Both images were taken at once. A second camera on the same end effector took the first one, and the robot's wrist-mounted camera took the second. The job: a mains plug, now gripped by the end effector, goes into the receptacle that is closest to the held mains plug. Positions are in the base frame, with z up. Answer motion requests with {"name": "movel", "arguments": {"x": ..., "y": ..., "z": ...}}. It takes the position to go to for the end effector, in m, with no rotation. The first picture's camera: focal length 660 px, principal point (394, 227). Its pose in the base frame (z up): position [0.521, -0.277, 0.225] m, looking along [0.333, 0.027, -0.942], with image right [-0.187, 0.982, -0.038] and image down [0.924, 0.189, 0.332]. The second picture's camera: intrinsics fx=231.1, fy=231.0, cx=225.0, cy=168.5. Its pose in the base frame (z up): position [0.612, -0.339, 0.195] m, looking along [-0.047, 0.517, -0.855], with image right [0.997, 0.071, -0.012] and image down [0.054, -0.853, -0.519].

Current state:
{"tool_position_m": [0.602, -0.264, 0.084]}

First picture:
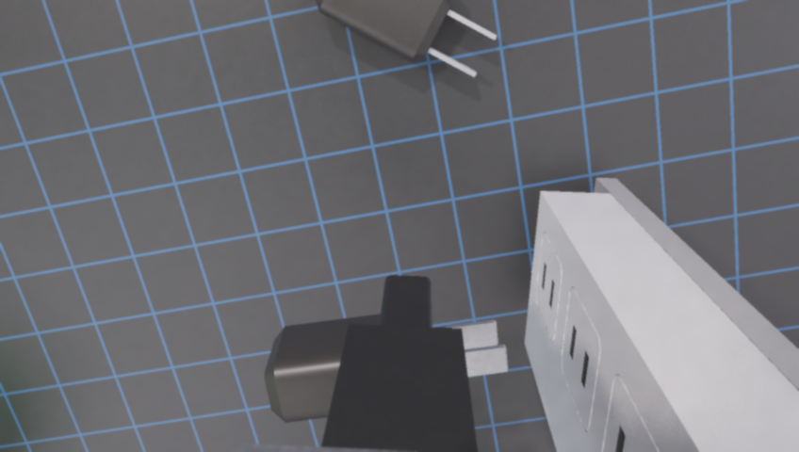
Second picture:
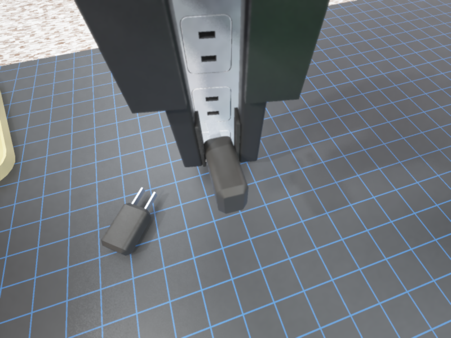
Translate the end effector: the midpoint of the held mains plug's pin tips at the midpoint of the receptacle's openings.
{"name": "movel", "arguments": {"x": 0.601, "y": -0.245, "z": 0.084}}
